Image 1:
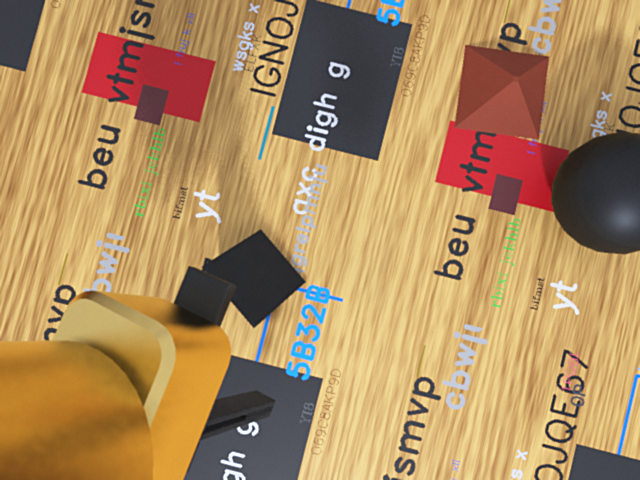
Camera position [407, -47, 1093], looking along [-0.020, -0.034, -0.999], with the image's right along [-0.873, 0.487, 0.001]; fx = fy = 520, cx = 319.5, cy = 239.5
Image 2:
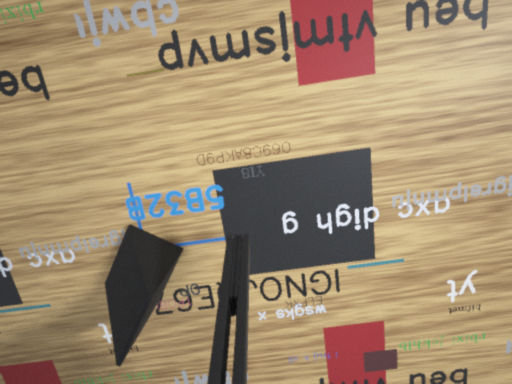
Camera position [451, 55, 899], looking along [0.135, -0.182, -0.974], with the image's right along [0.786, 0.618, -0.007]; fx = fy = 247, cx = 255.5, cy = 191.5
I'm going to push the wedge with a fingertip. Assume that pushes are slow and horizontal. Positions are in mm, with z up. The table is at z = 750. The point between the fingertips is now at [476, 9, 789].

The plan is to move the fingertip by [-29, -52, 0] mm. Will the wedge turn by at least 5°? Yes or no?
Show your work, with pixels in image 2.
The push goes from [239, 244] to [131, 286].
In image 2, it goes mostly left.
The center of mass is at [140, 283]. Projected to the push's height, it's at [121, 307].
The push's line passes above the center of mass.
Pushing left, above the center of mass, turns it counterclockwise.
Answer: Yes

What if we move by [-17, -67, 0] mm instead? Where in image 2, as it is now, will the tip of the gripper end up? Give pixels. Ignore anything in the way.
[135, 318]
